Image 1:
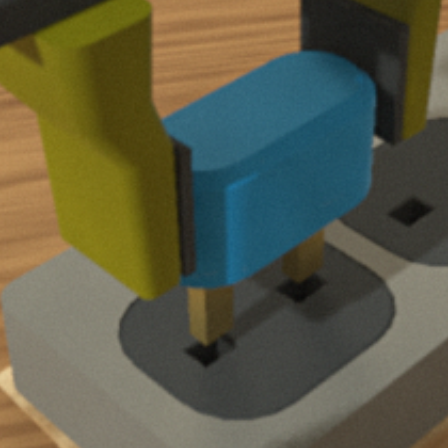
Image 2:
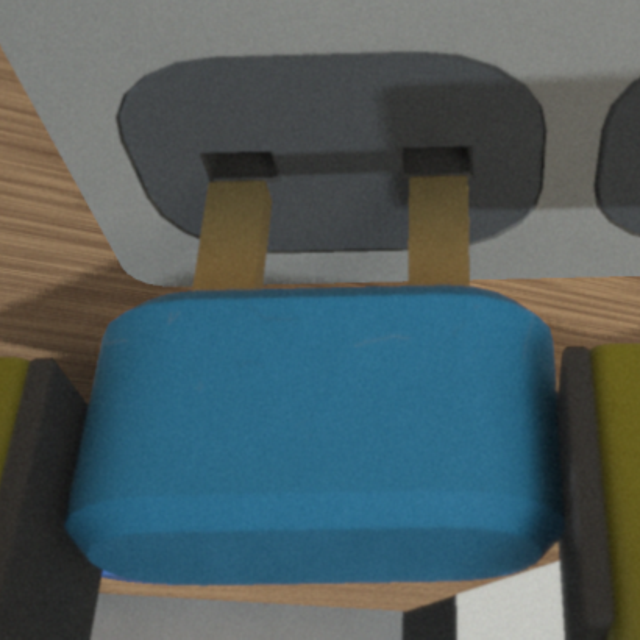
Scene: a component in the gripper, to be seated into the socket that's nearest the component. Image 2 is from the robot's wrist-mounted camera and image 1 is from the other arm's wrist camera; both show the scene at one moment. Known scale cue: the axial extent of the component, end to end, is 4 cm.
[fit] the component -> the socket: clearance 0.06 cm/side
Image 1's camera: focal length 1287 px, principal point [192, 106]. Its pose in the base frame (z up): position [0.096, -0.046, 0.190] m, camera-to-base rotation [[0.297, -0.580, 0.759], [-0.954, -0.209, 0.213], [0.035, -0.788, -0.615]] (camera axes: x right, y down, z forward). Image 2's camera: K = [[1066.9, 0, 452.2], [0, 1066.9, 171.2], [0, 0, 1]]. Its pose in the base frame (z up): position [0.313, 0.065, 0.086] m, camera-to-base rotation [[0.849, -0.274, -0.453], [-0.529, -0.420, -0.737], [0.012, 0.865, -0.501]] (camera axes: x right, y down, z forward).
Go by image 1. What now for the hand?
It's lined up and straight, so slide it straight in.

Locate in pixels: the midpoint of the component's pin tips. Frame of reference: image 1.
[258, 301]

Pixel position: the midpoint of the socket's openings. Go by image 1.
[258, 315]

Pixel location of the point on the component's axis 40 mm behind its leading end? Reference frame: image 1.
[257, 108]

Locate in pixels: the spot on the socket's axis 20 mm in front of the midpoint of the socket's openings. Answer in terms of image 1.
[257, 225]

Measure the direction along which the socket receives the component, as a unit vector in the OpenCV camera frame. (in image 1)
[0.03, 0.83, 0.56]

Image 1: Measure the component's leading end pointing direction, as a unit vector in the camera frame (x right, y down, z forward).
[0.03, 0.83, 0.56]

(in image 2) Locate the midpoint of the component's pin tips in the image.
[340, 186]

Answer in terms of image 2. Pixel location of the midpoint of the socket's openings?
[338, 165]

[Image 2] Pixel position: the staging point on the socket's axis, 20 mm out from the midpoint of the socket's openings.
[328, 324]

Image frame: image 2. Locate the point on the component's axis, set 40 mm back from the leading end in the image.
[316, 554]

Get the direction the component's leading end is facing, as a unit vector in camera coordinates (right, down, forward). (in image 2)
[-0.01, -0.81, 0.59]

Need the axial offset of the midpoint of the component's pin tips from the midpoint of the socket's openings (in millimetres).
3.0 mm

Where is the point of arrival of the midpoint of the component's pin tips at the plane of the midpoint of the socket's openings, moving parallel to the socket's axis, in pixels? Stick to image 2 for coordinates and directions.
[341, 164]

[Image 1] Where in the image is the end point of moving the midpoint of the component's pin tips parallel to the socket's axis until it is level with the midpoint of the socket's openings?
[258, 314]
